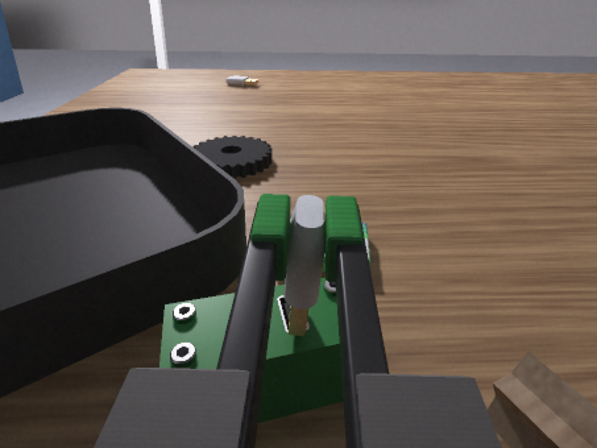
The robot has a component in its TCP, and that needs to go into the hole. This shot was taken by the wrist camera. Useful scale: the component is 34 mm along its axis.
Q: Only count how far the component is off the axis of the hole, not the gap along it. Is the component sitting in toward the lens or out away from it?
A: in

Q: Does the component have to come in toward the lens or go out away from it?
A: out

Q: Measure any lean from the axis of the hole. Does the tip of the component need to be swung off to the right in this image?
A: Yes.

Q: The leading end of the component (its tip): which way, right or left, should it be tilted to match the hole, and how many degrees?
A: Right, 5°

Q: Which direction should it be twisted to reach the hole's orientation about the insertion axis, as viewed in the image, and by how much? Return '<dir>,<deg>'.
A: counterclockwise,16

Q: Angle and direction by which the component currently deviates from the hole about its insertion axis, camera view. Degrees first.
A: 16° clockwise

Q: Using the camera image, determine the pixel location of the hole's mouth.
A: [292, 312]

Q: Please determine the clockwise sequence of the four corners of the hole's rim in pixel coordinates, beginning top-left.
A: [279, 298], [296, 294], [307, 328], [288, 332]

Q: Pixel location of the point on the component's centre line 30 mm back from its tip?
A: [308, 224]

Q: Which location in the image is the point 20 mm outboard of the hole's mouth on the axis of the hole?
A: [293, 253]

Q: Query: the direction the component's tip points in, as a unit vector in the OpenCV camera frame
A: [-0.10, 0.91, 0.40]

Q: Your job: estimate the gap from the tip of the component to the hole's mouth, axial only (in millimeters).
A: 1.9 mm

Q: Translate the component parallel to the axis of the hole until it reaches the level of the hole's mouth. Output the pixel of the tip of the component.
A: [297, 323]

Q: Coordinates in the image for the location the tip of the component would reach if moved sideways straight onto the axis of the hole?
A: [292, 307]
